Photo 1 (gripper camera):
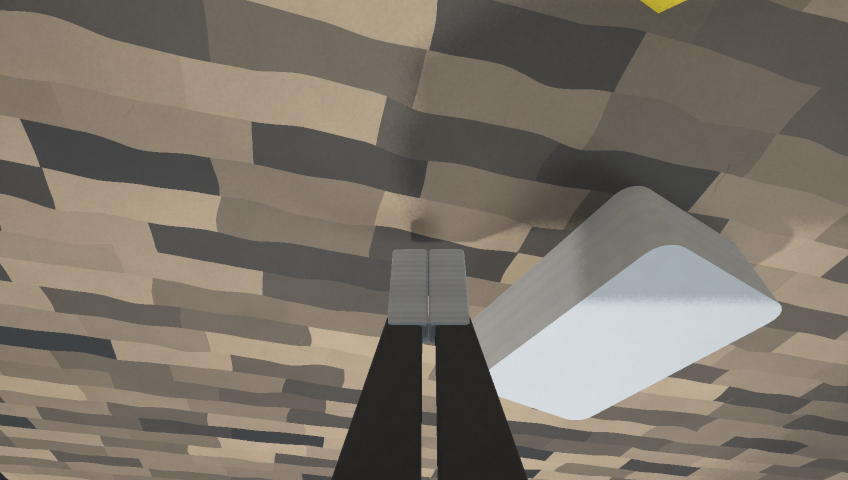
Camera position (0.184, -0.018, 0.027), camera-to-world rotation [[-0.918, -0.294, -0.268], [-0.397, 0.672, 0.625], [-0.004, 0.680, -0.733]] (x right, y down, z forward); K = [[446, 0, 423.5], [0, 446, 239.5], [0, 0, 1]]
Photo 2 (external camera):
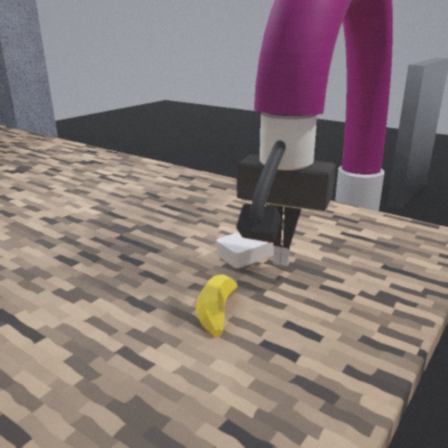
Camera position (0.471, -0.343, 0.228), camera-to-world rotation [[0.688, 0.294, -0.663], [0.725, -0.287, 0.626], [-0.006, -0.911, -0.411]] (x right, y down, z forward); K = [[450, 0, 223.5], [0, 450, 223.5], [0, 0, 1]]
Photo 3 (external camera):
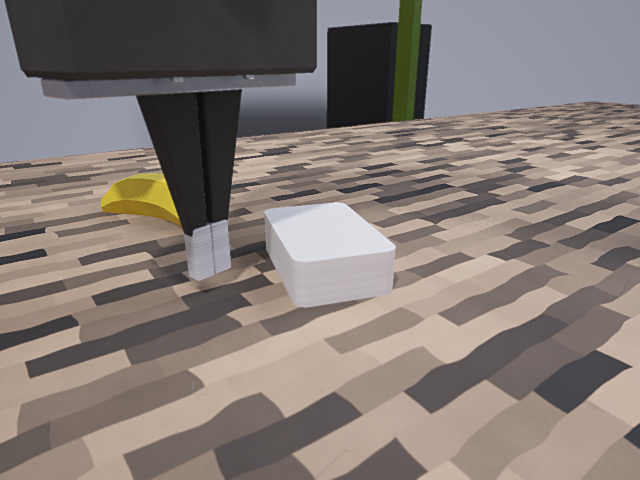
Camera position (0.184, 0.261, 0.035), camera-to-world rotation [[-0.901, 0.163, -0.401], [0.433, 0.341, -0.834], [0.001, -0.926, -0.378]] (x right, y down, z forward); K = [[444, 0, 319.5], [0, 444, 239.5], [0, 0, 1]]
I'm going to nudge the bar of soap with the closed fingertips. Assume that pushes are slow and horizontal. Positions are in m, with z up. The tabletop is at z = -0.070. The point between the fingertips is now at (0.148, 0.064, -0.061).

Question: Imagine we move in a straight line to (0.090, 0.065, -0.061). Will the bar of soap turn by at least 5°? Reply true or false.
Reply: false

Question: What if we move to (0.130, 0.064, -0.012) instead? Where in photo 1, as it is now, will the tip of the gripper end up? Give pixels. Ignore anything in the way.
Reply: (508, 449)

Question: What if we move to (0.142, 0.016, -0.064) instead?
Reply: (537, 119)

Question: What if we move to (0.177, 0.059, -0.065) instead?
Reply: (335, 205)

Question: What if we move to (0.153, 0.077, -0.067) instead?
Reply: (395, 266)

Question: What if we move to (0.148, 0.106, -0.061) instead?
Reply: (378, 338)

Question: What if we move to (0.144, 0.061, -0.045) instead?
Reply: (449, 302)
